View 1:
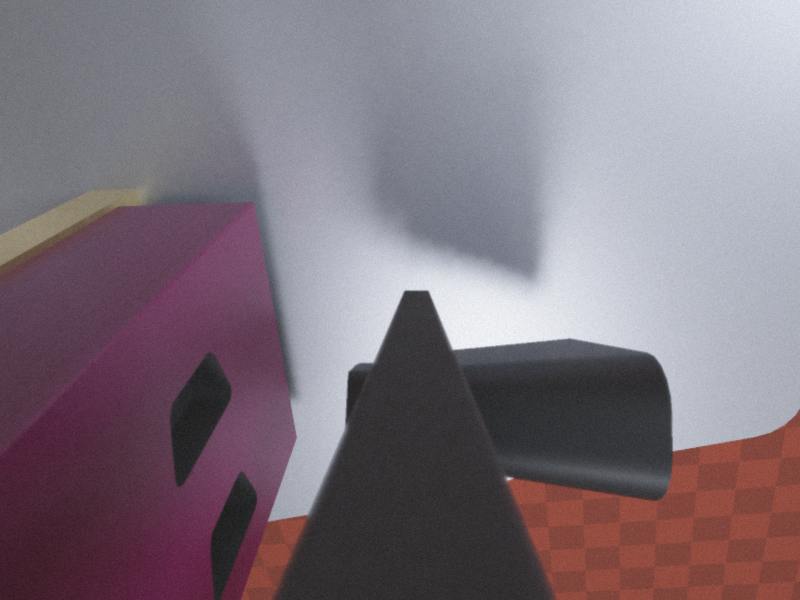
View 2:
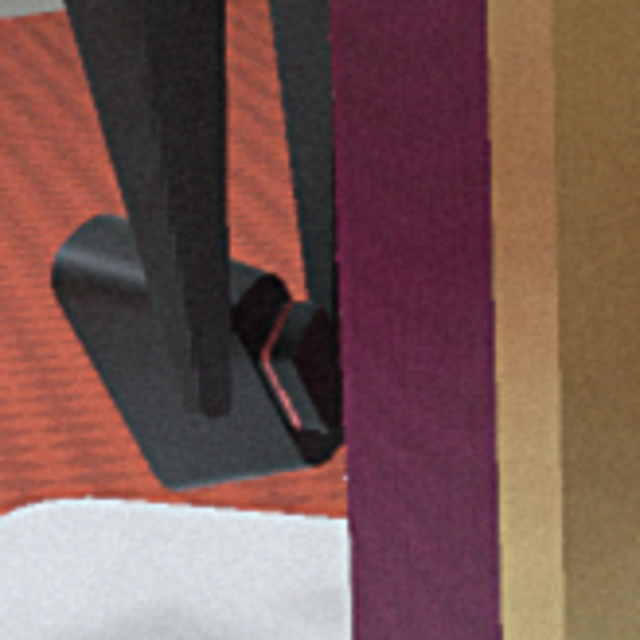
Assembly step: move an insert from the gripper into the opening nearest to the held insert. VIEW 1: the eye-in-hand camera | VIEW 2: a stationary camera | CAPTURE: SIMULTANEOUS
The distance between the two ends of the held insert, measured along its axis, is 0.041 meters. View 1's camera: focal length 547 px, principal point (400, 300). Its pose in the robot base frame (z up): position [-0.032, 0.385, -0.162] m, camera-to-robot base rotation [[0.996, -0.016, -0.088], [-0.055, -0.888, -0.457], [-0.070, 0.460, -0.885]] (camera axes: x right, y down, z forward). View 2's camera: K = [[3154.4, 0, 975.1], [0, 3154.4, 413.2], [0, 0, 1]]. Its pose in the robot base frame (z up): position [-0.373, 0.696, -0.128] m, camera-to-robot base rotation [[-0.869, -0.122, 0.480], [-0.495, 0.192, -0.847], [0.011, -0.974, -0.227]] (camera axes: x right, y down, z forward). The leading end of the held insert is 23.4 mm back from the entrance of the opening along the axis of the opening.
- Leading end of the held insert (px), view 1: (352, 398)
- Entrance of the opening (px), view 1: (200, 408)
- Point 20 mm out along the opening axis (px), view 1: (324, 408)
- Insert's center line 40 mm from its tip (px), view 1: (595, 401)
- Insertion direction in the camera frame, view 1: [-1.00, 0.02, 0.09]
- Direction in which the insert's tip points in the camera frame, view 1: [-1.00, -0.01, 0.03]
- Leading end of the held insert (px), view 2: (328, 375)
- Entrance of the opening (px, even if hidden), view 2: (435, 360)
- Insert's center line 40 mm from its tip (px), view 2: (147, 354)
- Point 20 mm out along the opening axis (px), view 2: (333, 345)
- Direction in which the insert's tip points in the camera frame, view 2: [0.84, 0.09, -0.53]
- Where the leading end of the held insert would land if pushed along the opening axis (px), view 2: (446, 393)
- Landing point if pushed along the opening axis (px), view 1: (216, 398)
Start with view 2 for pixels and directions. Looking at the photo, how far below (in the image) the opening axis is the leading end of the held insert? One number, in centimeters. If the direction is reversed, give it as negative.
+0.47
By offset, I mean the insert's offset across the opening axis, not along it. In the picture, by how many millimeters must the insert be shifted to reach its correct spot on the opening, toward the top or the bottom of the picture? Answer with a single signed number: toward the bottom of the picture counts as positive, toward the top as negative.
-4.7 mm
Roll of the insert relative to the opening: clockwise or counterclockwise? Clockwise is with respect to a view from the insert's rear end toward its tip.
Clockwise
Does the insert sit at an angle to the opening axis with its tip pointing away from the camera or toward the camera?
Toward
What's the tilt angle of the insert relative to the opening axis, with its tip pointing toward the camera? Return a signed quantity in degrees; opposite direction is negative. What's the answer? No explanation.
+3
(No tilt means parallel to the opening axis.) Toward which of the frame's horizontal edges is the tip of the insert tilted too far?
Toward the top edge
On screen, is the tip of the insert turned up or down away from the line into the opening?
up
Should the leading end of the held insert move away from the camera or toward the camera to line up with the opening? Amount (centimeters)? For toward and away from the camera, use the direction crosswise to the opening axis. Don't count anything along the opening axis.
Toward, 0.38 cm
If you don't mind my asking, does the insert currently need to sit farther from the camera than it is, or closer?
closer
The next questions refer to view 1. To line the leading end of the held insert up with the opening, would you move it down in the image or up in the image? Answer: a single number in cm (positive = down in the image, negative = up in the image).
+0.15
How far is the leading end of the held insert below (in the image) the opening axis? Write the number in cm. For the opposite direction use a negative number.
-0.15
